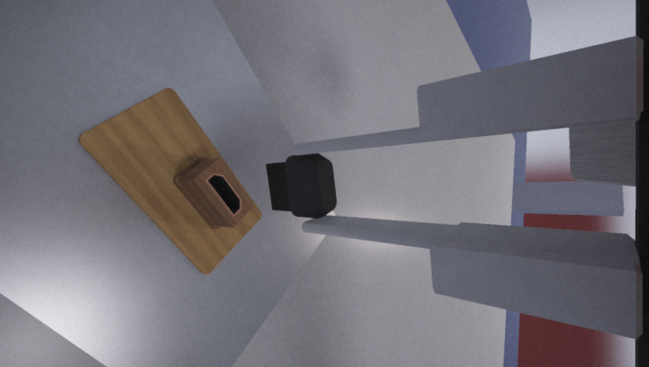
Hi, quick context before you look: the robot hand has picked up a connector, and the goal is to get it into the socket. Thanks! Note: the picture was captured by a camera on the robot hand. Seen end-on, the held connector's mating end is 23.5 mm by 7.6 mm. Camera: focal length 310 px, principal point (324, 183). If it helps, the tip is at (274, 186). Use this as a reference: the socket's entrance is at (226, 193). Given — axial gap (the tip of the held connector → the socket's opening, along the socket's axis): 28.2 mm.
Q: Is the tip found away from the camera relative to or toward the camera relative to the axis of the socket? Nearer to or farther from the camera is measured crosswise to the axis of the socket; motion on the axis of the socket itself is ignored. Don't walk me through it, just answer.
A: Away
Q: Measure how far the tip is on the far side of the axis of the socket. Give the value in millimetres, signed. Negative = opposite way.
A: +10.9
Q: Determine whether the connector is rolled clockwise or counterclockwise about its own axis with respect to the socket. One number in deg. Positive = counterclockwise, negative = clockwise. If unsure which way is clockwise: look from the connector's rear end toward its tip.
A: -29
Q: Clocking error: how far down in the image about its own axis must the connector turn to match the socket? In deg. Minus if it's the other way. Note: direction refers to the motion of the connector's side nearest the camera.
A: +29
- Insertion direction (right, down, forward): [-0.74, 0.03, 0.68]
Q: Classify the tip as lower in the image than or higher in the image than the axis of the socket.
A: Higher
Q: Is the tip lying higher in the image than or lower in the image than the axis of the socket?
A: Higher
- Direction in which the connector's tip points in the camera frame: [-0.75, 0.01, 0.66]
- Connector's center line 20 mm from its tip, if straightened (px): (301, 185)
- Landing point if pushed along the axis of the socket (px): (243, 187)
